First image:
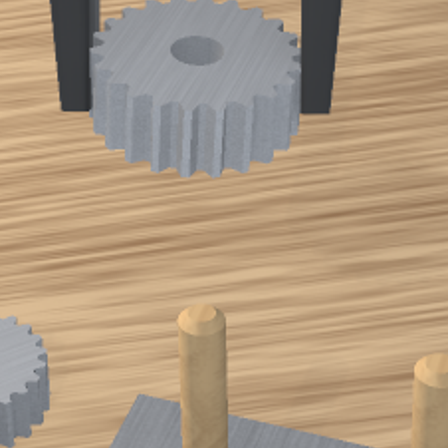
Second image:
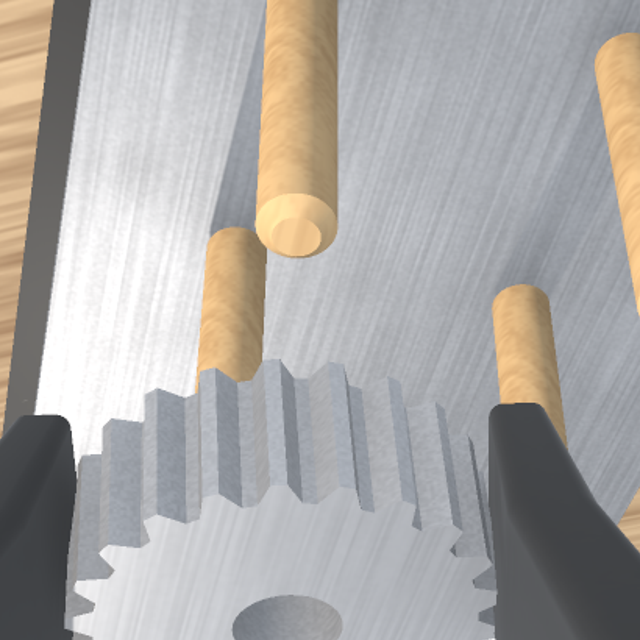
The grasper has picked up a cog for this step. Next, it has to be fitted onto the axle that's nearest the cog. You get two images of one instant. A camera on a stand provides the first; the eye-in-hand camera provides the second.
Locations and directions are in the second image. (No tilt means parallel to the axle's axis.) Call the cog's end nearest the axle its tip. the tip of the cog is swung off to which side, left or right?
left
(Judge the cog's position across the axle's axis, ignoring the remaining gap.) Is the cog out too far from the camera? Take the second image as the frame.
No
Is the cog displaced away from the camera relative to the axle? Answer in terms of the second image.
No
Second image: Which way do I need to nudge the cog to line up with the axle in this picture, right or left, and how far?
Right, 0.8 mm
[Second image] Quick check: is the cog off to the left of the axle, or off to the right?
It's off to the left.
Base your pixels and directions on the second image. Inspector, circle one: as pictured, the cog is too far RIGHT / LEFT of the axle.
Left
